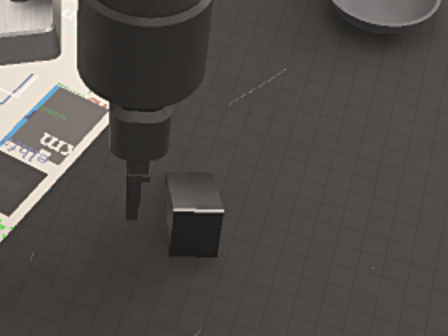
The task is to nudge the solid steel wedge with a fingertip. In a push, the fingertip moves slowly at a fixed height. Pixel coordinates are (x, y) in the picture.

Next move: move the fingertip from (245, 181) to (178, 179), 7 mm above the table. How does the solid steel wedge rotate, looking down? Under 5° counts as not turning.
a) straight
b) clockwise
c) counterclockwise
c
